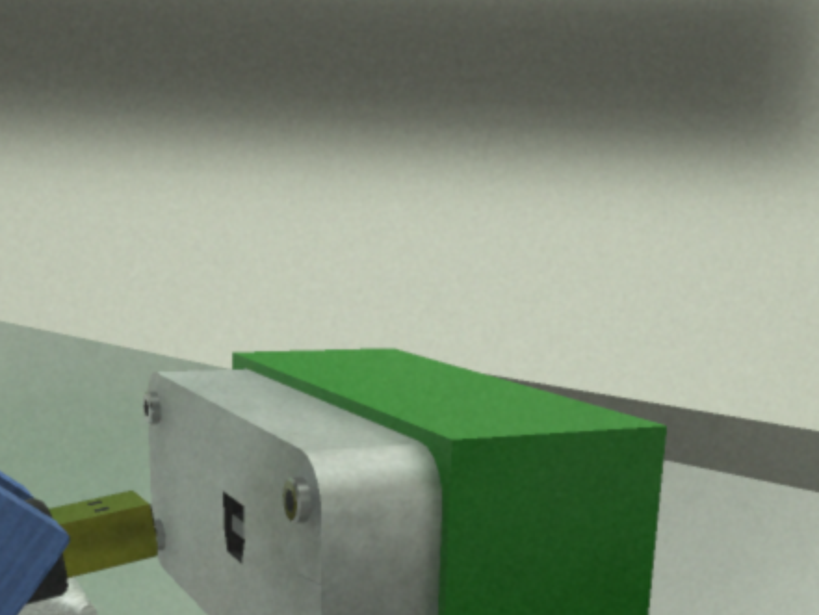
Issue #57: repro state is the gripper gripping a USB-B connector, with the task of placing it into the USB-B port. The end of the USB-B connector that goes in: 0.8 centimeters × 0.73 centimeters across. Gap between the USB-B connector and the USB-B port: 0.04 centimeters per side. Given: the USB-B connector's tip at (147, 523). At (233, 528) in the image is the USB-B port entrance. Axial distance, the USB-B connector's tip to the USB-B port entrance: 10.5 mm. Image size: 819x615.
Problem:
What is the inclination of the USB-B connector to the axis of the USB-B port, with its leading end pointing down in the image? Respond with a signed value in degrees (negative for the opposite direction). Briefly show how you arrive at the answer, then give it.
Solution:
Leading end at (147, 523)
10 mm back along its center line: (69, 541)
If it were straight, that would be at (67, 530)
The difference has a component of 11.5 px down in the image
At about 8.06 px/mm, that's 11.5 / 8.06 = 1.4 mm
Its back end leans asin(1.4 / 10) = 8° that way, so its leading end points up in the image
Final answer: -8
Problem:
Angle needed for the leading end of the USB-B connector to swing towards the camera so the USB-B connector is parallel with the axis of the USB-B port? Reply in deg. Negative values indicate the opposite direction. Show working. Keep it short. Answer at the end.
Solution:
Leading end at (147, 523)
10 mm back along its center line: (69, 541)
If it were straight, that would be at (67, 530)
The difference has a component of 0.2 px away from the camera
At about 1.41 px/mm, that's 0.2 / 1.41 = 0.1 mm
Its back end leans asin(0.1 / 10) = 1° that way, so its leading end points towards the camera
Final answer: -1
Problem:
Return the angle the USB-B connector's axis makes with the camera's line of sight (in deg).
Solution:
78°
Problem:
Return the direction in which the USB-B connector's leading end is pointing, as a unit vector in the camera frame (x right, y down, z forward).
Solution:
[0.88, -0.25, 0.41]
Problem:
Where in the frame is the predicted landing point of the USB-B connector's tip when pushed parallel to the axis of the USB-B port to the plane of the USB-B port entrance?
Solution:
(226, 516)
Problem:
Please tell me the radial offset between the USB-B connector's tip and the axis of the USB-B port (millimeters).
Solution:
3.0 mm
